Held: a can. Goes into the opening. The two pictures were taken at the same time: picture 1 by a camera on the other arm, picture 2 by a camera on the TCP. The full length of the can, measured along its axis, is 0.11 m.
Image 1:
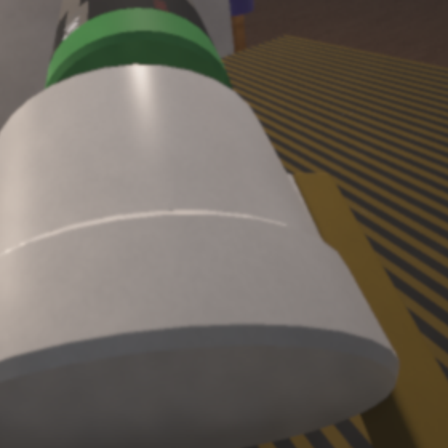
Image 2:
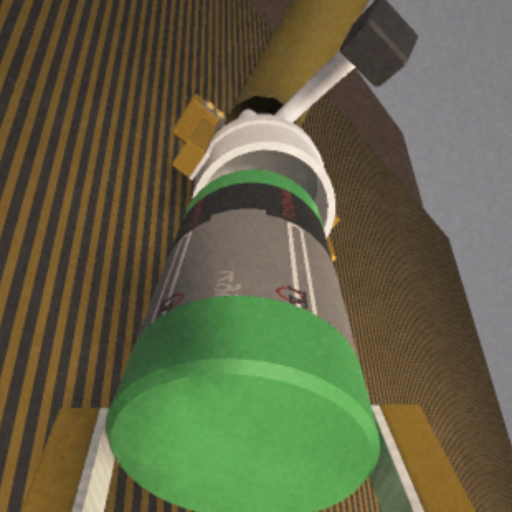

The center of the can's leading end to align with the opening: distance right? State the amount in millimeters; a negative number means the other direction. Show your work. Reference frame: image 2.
Leading end at (250, 238), opening at (261, 217)
Gap along the axis ≈ 24.3 mm
Pushed straight in, it lands at (249, 215)
Its miss has a component of 12.3 px left
Scale that way ≈ 1.99 px/mm
Offset = 12.3 / 1.99 = 6.2 mm
So: 6.2
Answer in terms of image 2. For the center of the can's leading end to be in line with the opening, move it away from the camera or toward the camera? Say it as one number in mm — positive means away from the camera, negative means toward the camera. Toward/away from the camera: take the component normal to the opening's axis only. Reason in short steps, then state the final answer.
Image 2: leading end at (250, 238), opening at (261, 217)
Image 1: leading end at (138, 118), opening at (129, 173)
Let g be the gap along the axis, d the offset away from image 2's camera, and s the offset to the right in image 2
s ≈ -6.2 mm
In image 2 it looks 8.5 mm out along the axis: 0.42 g + 0.91 d + 0.03 s = 8.5
In image 1 it looks 17.0 mm out along the axis: 0.79 g - 0.39 d + 0.47 s = 17.0
Solving: g = 24.4 mm, d = -1.7 mm
So: 1.7
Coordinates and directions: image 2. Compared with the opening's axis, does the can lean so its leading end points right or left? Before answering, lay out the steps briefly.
Leading end at (250, 238)
50 mm back along its center line: (246, 304)
If it were straight, that would be at (254, 304)
The difference has a component of 7.6 px left
At about 2.83 px/mm, that's 7.6 / 2.83 = 2.7 mm
Its back end leans asin(2.7 / 50) = 3° that way, so its leading end points right
So: right
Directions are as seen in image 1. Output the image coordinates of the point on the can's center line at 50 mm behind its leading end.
(128, 41)
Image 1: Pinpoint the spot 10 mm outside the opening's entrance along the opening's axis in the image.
(125, 145)
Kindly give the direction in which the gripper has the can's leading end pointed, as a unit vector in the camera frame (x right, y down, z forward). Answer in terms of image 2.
[0.10, -0.62, 0.78]
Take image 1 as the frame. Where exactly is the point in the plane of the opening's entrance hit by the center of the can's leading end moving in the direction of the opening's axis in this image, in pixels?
(148, 179)
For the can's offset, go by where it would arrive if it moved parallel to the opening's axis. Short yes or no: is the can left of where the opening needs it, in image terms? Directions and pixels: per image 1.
No
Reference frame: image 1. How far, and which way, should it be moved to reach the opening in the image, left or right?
5.0 mm left
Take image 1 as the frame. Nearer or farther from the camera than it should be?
farther
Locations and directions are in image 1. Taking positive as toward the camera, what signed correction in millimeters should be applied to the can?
+3.9 mm
